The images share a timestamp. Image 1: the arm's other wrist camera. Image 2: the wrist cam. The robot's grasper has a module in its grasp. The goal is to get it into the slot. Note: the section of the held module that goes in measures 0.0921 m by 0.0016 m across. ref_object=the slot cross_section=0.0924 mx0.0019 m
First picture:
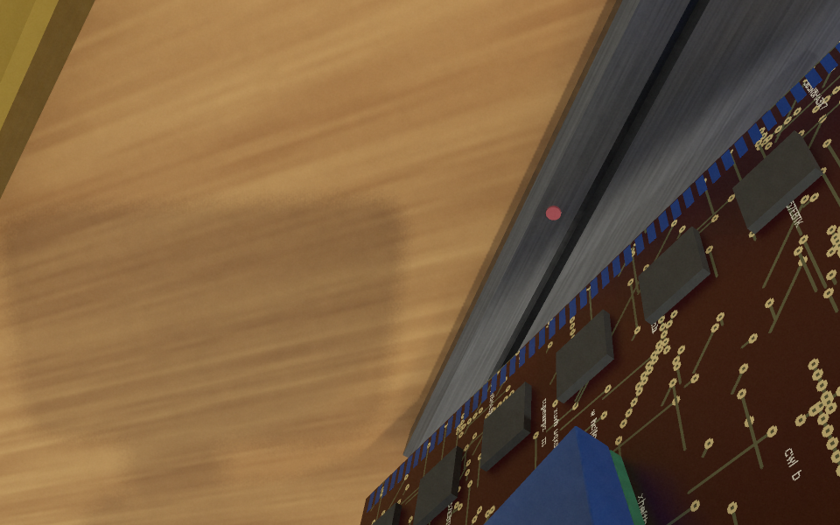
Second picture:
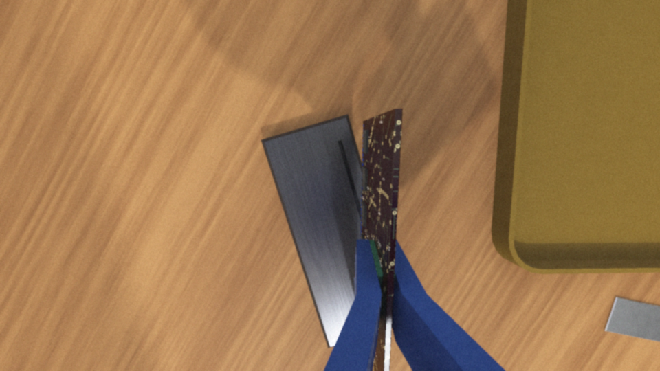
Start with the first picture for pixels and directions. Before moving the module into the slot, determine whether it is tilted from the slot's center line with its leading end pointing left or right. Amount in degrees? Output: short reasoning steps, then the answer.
Leading end at (567, 311)
20 mm back along its center line: (570, 416)
If it were straight, that would be at (551, 420)
The difference has a component of 18.2 px right
At about 9.27 px/mm, that's 18.2 / 9.27 = 2.0 mm
Its rear end leans asin(2.0 / 20) = 6° that way, so its leading end points left
So: Left, 6°
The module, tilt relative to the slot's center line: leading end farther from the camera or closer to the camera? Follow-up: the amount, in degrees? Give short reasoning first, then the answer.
If it were straight, the module would be seen about 37° from end-on
It's seen about 35° from end-on
Its rear end leans 37 - 35 = 2° closer to the camera, so its leading end points farther from the camera
So: Farther, 2°
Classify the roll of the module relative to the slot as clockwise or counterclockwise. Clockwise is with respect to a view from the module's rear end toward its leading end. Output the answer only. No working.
Clockwise
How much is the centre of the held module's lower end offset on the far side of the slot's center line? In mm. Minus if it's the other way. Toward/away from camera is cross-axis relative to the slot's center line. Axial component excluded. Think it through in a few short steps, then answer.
The first picture: leading end at (567, 311), slot at (579, 222)
The second picture: leading end at (362, 225), slot at (365, 231)
Let g be the gap along the axis, d the offset away from the first picture's camera, and s the offset to the right in the first picture
s ≈ 0.0 mm
In the first picture it looks 11.4 mm out along the axis: 0.53 g + 0.85 d = 11.4
In the second picture it looks -2.8 mm out along the axis: 0.32 g - 0.95 d - 0.02 s = -2.8
Solving: g = 10.9 mm, d = 6.6 mm
So: +6.6
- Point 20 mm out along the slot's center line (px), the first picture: (566, 313)
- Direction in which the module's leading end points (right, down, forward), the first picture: [0.12, -0.53, 0.84]
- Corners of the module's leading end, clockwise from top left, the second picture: (362, 126), (366, 126), (361, 311), (358, 311)
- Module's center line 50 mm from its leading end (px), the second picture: (384, 289)
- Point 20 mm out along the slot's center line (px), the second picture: (374, 243)
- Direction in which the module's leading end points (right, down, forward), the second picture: [0.00, -0.19, 0.98]
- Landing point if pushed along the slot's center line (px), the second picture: (358, 220)
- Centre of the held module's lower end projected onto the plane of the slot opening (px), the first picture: (574, 263)
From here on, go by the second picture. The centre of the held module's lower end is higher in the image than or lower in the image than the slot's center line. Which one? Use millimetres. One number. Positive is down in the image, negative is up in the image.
-5.5
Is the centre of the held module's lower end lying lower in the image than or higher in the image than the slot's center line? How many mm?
Higher, 5.5 mm
